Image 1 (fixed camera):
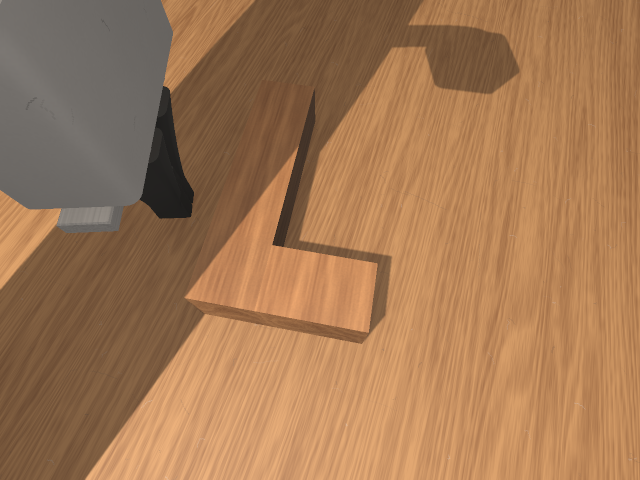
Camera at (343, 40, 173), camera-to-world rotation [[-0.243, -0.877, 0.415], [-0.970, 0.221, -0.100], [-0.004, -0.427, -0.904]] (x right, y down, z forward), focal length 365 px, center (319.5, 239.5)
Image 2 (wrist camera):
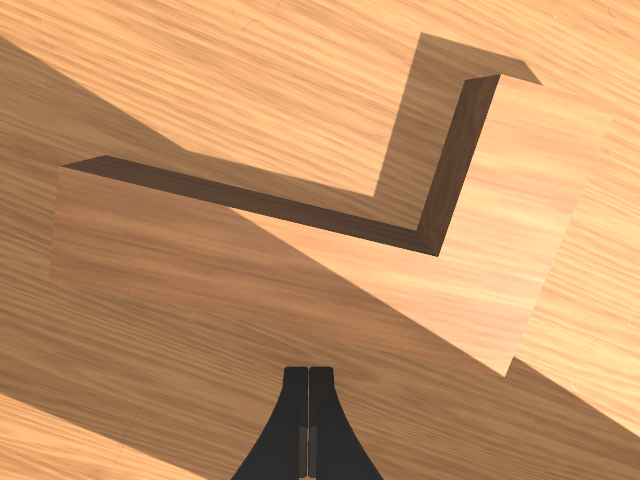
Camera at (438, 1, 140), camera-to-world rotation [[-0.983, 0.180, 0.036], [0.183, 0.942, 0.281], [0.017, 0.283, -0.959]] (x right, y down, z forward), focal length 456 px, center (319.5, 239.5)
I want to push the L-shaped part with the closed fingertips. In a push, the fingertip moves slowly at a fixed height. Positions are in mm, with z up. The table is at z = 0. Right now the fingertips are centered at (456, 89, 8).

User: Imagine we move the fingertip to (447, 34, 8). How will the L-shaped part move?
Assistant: It slides, and turns clockwise by about 15° (seen from above).

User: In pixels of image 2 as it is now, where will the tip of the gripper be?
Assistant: (304, 226)
